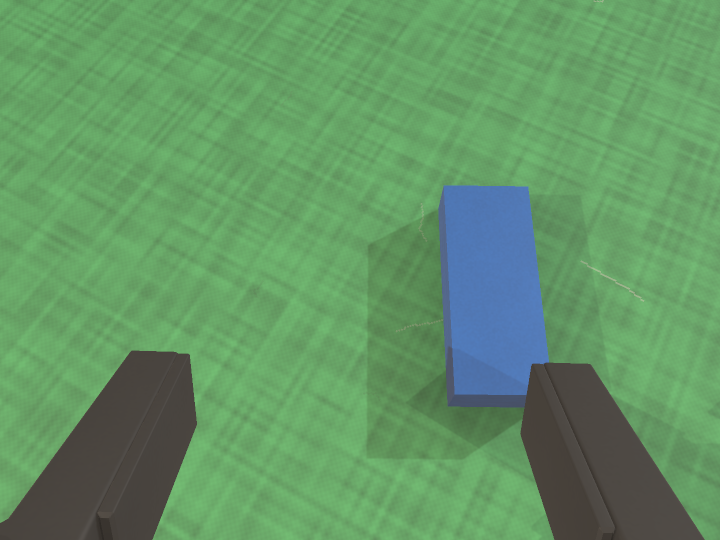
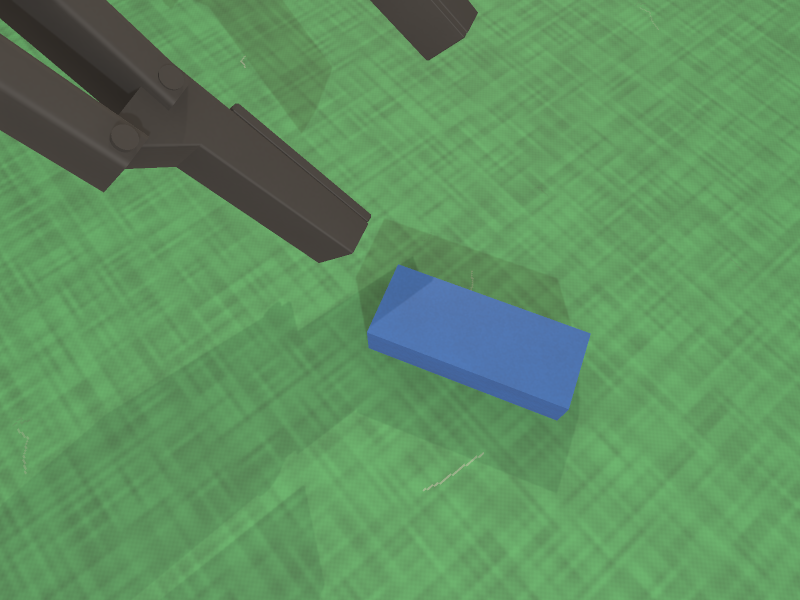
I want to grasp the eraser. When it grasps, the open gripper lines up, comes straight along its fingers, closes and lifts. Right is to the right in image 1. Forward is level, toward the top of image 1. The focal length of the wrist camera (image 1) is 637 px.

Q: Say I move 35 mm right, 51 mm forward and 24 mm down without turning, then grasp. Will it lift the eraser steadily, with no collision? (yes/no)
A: no

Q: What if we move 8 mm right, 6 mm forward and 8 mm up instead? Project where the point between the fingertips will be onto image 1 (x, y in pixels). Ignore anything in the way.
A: [407, 350]

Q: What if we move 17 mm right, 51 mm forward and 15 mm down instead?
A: [432, 198]
